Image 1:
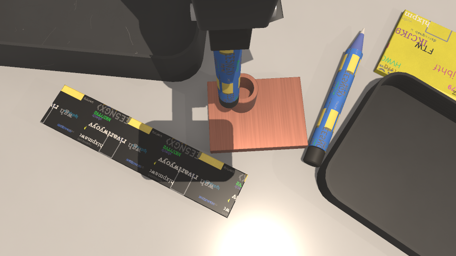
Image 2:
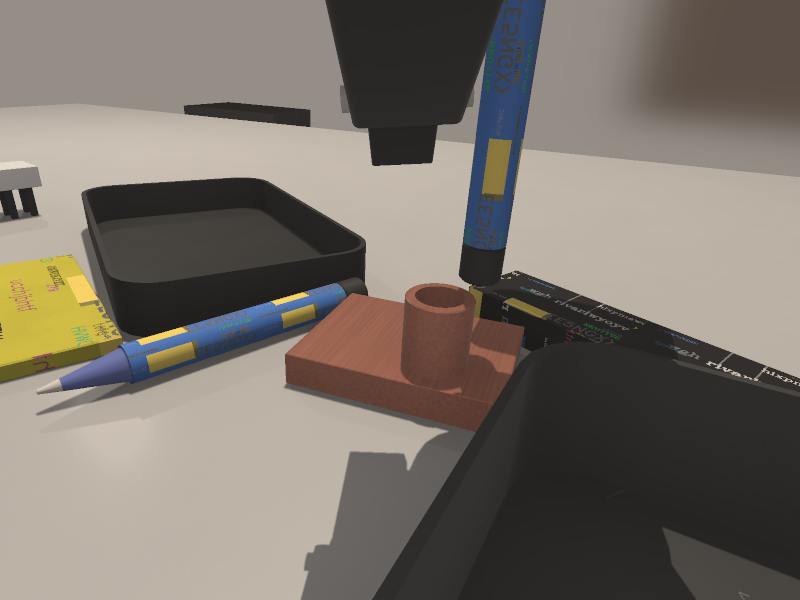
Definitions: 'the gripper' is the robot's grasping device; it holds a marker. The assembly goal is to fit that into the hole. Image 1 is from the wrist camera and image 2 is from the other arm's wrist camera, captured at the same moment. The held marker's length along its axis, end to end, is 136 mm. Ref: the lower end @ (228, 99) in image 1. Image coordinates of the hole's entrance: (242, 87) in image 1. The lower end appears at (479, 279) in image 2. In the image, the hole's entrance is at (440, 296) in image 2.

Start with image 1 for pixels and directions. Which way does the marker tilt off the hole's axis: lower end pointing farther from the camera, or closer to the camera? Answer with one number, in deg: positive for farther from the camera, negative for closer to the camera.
0.0
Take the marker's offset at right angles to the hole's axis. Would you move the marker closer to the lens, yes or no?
No
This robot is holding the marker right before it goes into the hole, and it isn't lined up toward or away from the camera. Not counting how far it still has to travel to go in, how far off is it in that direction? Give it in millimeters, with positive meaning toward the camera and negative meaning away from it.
+11.5 mm
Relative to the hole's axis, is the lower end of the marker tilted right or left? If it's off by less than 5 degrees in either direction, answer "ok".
ok
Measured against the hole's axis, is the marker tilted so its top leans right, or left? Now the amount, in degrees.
Left, 0.6 degrees
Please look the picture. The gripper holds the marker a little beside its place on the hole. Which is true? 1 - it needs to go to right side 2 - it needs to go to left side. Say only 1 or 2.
1
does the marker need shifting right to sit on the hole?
yes
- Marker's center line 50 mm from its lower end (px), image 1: (228, 71)
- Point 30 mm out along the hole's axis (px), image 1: (244, 71)
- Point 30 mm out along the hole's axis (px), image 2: (448, 211)
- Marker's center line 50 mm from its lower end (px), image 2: (500, 131)
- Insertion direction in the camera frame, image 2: [-0.06, 0.91, 0.42]
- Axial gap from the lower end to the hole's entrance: 4.8 mm
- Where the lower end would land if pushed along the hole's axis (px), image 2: (477, 291)
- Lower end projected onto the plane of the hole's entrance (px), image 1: (228, 101)
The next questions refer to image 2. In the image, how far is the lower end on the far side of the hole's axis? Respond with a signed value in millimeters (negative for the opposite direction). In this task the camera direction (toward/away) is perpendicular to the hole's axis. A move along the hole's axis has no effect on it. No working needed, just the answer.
8.1
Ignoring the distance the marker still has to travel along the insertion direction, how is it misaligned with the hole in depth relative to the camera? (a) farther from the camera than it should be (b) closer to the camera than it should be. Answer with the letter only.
a
